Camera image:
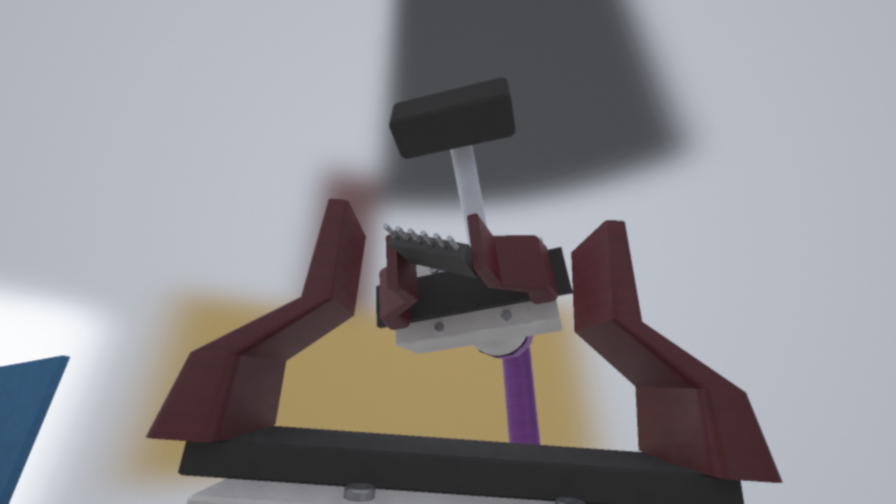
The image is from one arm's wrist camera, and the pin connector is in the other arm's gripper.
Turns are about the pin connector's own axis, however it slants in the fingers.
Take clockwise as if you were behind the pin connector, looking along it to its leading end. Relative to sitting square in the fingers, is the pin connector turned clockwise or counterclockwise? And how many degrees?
counterclockwise, 25°
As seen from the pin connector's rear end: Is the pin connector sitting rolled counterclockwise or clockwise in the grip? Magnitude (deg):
counterclockwise, 25°
